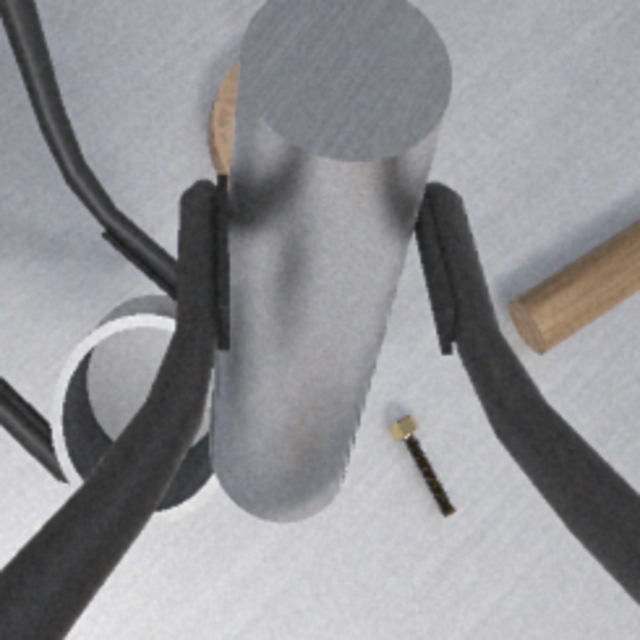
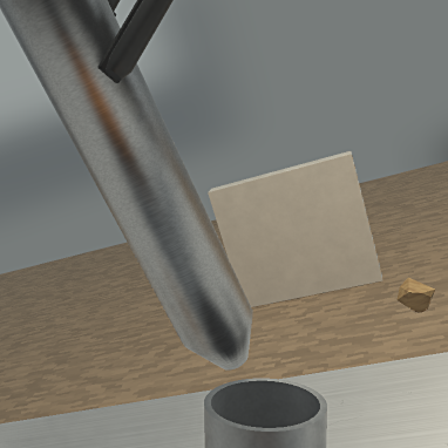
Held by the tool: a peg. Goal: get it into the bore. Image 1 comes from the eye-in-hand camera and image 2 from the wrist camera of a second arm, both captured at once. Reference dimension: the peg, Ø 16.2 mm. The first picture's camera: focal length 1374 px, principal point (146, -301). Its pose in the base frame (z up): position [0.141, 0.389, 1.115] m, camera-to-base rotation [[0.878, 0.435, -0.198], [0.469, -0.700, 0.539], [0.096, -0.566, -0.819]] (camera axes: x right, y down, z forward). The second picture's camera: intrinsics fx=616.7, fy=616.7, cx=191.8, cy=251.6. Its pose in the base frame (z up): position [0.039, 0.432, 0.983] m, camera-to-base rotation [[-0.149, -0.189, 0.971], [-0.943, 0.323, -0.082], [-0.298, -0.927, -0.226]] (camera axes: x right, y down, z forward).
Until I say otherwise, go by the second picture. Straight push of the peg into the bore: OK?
No. Swing the peg's rear end 21° right and 18° to the far side, pivoting on its tip. Move the peg 6.2 mm right and 15.4 mm to the near side. Then push it straight in.
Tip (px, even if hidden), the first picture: (273, 474)
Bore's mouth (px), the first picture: (145, 417)
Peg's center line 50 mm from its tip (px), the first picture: (305, 289)
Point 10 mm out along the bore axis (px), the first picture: (141, 430)
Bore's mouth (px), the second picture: (264, 402)
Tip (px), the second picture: (234, 359)
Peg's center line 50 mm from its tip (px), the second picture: (130, 155)
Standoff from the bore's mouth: 2.6 mm
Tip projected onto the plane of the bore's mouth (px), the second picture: (234, 371)
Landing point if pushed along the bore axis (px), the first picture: (272, 471)

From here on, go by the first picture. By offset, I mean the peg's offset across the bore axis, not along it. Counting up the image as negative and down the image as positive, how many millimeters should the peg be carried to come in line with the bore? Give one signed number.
-5.7 mm

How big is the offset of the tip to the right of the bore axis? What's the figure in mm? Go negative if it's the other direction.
15.6
